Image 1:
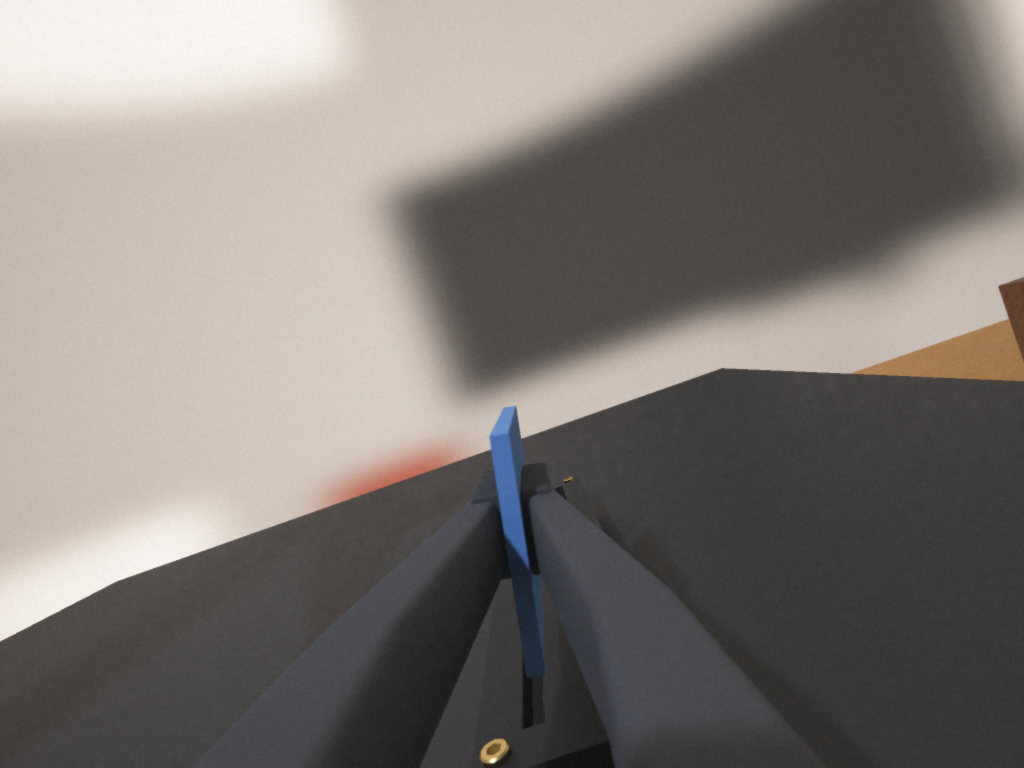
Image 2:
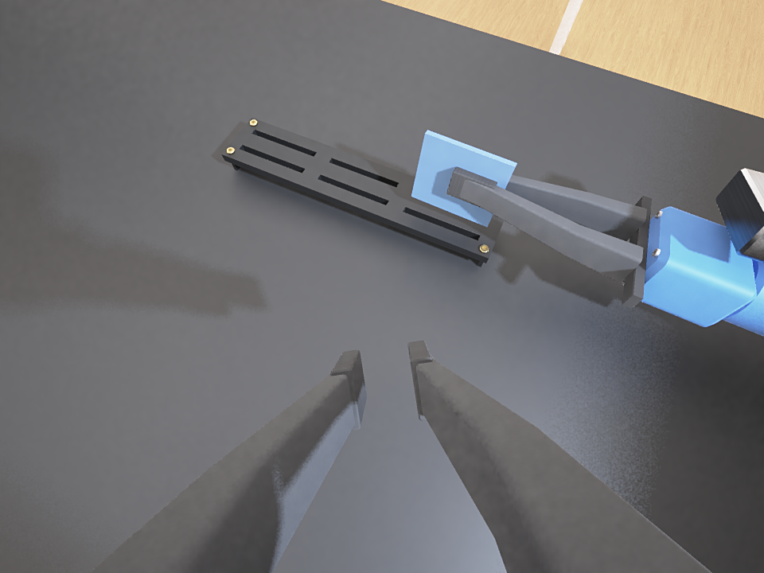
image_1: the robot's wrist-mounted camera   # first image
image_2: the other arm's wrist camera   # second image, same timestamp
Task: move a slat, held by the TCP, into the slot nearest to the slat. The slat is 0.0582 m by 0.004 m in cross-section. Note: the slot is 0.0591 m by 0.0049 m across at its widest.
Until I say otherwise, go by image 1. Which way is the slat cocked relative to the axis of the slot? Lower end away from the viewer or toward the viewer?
Away
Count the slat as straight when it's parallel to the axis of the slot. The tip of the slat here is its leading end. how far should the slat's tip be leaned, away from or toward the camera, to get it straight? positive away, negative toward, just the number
-3°
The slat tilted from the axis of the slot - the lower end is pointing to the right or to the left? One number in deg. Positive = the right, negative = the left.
-11
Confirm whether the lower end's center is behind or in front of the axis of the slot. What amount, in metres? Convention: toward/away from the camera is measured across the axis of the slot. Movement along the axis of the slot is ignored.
0.004 m in front
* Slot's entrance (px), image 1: (531, 653)
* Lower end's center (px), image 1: (535, 611)
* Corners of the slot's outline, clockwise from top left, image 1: (523, 607), (537, 602), (543, 721), (522, 728)
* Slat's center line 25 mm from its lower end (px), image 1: (521, 519)
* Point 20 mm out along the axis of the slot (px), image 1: (506, 583)
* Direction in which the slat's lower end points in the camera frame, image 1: [0.15, 0.99, 0.05]
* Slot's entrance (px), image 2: (440, 223)
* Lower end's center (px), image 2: (449, 210)
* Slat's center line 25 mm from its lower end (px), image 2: (458, 182)
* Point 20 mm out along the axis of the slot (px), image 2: (444, 206)
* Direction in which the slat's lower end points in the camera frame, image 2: [-0.10, 0.57, 0.82]
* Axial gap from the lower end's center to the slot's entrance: 0.011 m
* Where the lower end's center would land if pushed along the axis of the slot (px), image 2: (447, 219)
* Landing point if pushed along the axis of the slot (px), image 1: (549, 652)
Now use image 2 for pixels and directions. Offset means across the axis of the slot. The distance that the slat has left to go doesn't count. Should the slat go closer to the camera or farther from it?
Closer
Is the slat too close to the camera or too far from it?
Too far
